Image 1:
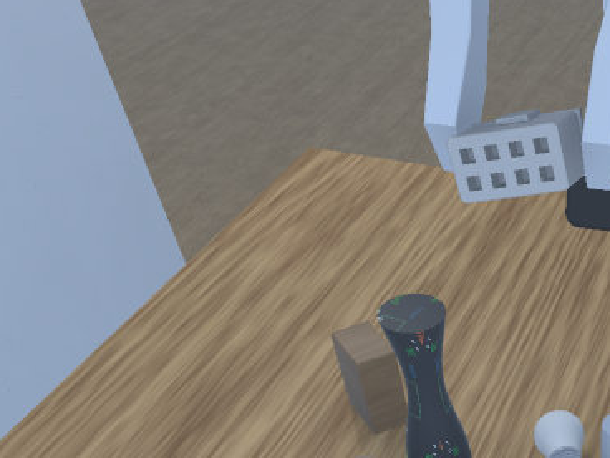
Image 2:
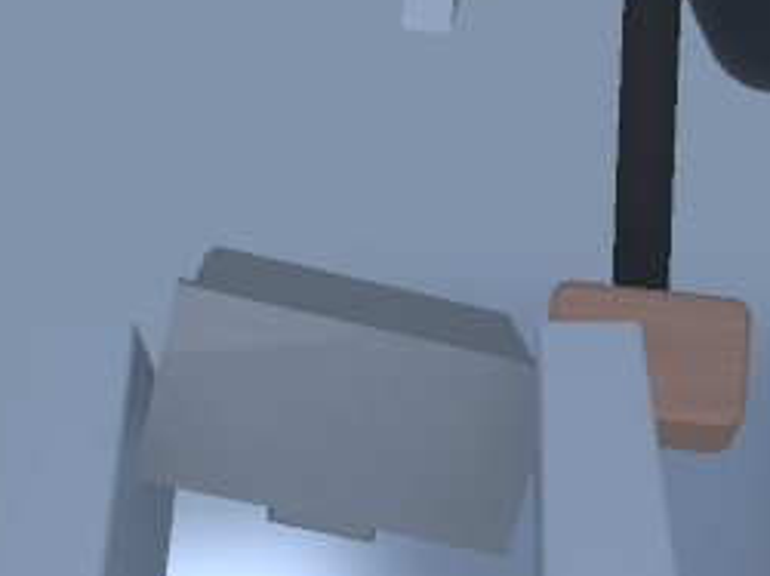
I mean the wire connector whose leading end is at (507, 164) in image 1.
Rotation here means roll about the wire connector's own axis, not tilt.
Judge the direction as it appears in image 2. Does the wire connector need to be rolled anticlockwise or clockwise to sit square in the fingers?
Anticlockwise
